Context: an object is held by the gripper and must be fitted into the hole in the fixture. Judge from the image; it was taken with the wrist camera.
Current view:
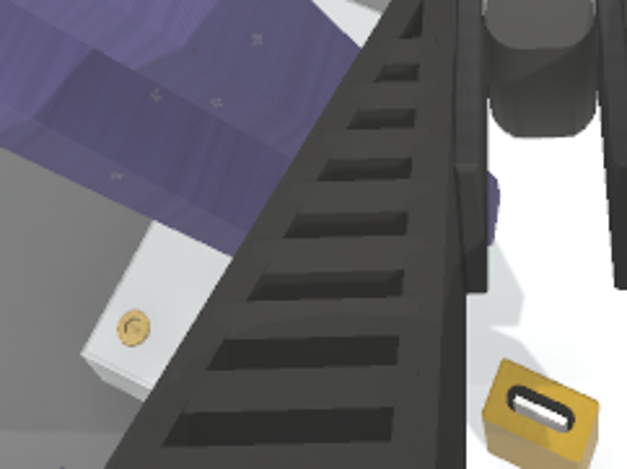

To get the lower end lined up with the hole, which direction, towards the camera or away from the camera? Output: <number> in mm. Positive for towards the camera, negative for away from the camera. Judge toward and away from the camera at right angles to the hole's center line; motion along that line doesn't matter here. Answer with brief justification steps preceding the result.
Lower end at [544, 127], hole at [540, 408]
Gap along the axis ≈ 39.0 mm
Pushed straight in, it lands at [549, 243]
Its miss has a component of 164.2 px away from the camera
Scale that way ≈ 8.61 px/mm
Offset = 164.2 / 8.61 = 19.1 mm
So: +19.1
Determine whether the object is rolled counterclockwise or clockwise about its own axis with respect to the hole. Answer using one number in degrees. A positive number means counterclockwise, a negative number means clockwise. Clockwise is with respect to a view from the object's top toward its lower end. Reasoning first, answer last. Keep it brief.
Across its lower end, its midline runs from [507, 129] to [581, 126]
Matched to the hole, that would run from [510, 113] to [578, 141]
So it's rolled about 24° counterclockwise
So: +24
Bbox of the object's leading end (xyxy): [507, 115, 581, 139]
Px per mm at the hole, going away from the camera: 9.2
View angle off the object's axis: 20°
